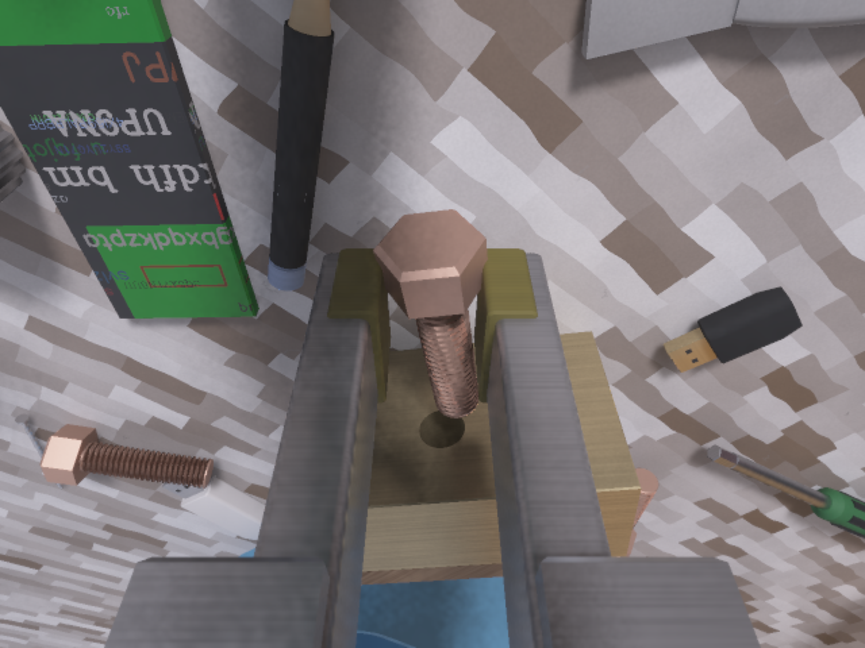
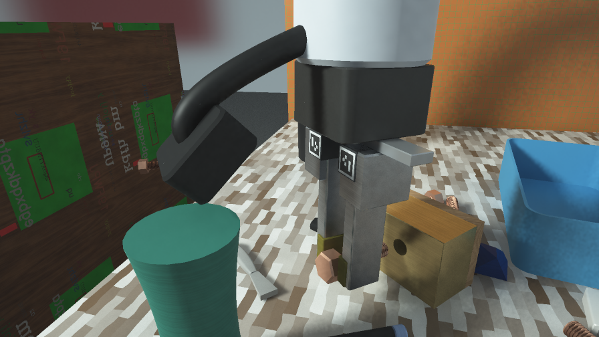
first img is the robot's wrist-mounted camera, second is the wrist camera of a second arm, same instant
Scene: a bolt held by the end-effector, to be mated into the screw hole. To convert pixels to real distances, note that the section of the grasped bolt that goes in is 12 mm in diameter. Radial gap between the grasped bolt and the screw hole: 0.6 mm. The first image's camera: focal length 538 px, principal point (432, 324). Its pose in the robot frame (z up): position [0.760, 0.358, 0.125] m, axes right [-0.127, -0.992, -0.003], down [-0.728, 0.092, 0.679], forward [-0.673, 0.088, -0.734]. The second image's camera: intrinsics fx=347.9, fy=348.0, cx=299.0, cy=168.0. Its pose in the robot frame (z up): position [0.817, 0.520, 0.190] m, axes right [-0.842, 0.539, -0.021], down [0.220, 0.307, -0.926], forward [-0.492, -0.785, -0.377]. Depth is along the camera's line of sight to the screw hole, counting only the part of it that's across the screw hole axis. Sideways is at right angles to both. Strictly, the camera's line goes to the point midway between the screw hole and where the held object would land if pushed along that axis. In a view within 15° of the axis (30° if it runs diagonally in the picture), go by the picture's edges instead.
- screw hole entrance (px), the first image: (442, 428)
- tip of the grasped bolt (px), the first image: (457, 399)
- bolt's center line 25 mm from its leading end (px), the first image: (446, 342)
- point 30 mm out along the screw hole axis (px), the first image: (425, 355)
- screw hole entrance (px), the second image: (399, 247)
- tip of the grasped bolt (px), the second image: (383, 248)
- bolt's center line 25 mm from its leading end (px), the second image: (358, 256)
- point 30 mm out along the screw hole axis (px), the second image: (371, 261)
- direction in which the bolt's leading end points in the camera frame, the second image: [0.84, -0.11, 0.54]
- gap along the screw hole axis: 12.2 mm
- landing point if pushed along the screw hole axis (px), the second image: (394, 243)
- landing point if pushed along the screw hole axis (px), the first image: (462, 427)
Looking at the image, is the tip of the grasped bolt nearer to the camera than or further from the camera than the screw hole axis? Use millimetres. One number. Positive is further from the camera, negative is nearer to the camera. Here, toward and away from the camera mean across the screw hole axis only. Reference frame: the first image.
-0.9
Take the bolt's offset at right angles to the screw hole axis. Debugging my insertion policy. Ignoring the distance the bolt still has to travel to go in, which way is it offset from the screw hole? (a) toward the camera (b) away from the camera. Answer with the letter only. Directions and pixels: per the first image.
a
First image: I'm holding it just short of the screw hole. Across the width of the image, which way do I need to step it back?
To the left.
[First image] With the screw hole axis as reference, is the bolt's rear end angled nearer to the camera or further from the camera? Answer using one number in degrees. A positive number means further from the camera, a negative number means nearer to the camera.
-7
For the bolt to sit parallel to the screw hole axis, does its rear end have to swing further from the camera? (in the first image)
yes
